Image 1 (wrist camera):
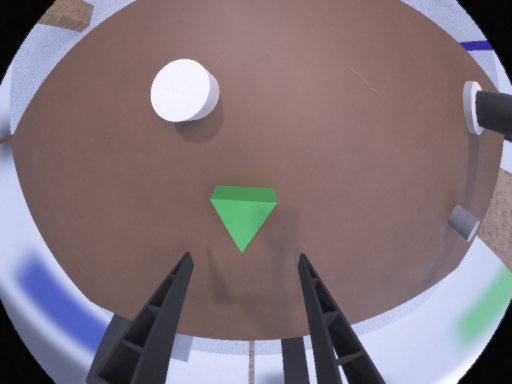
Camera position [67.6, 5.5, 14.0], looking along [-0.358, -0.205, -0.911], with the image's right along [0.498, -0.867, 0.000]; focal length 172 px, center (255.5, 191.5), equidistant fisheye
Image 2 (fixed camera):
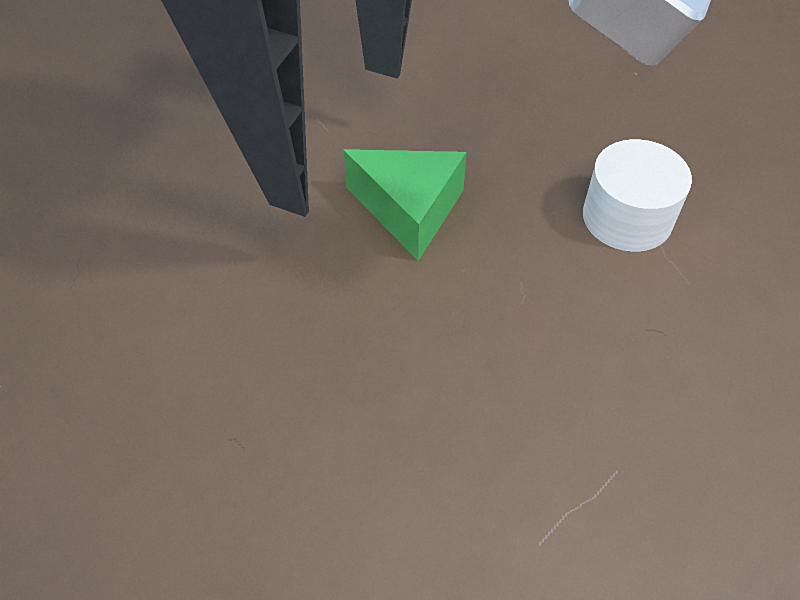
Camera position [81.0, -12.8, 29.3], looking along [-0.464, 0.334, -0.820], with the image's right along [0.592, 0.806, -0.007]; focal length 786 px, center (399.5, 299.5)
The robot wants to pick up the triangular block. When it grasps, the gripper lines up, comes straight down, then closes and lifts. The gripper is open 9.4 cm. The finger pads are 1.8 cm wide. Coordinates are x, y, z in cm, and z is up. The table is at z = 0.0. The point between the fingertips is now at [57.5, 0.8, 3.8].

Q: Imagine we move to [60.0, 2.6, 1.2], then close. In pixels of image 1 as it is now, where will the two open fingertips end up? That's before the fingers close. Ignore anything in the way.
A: [191, 213] and [295, 214]

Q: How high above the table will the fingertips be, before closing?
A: 1.2 cm

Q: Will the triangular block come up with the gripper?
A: Yes

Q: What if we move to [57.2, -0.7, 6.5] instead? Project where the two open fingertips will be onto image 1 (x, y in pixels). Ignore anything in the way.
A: [200, 291] and [317, 290]

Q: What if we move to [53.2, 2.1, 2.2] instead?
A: [175, 264] and [260, 270]

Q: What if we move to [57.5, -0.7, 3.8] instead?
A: [207, 265] and [311, 265]

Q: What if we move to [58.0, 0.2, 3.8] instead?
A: [200, 259] and [308, 259]
